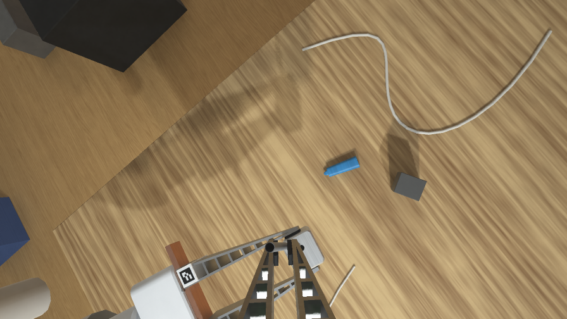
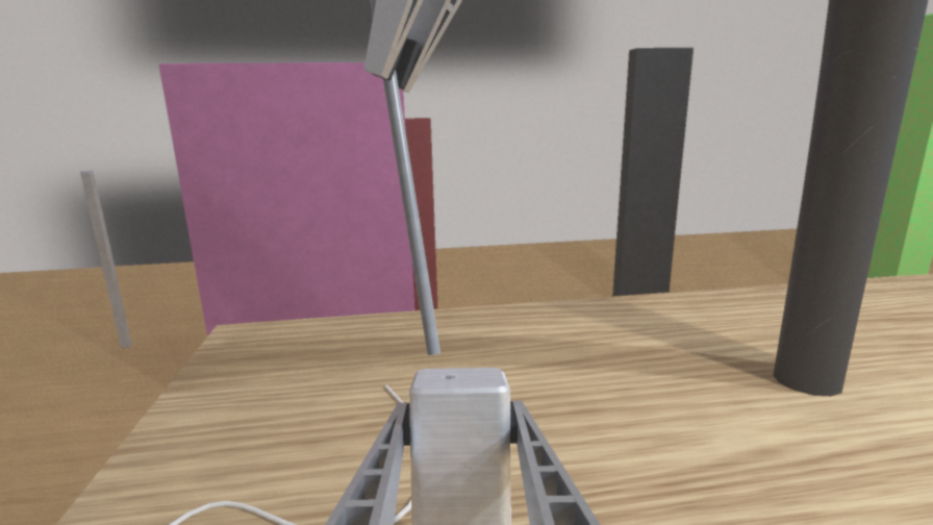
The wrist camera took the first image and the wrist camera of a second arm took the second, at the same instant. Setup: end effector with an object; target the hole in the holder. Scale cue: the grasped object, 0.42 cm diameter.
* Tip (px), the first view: (297, 245)
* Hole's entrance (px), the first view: (301, 248)
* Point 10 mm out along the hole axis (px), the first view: (301, 249)
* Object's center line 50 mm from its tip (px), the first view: (290, 245)
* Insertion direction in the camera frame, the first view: [0.05, 0.13, 0.99]
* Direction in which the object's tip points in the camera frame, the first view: [0.13, 0.24, 0.96]
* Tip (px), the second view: (433, 353)
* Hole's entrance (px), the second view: (448, 377)
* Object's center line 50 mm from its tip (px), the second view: (408, 197)
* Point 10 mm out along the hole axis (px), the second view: (447, 346)
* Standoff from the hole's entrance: 8.0 mm
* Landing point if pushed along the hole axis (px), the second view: (434, 378)
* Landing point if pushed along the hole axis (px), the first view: (297, 243)
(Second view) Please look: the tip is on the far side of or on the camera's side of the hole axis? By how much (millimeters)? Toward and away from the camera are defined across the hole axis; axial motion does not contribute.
Camera's side, 1.0 mm
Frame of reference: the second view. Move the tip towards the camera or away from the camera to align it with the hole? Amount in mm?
Away, 1.0 mm
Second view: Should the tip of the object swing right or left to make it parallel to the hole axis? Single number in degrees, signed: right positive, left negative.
-8
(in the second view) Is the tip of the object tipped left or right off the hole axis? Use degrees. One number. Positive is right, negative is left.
8
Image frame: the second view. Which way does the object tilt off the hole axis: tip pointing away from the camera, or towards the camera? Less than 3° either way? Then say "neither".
neither
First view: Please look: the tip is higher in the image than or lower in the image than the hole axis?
Higher
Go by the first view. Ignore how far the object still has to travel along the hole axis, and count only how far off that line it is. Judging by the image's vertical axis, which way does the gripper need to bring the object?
Down
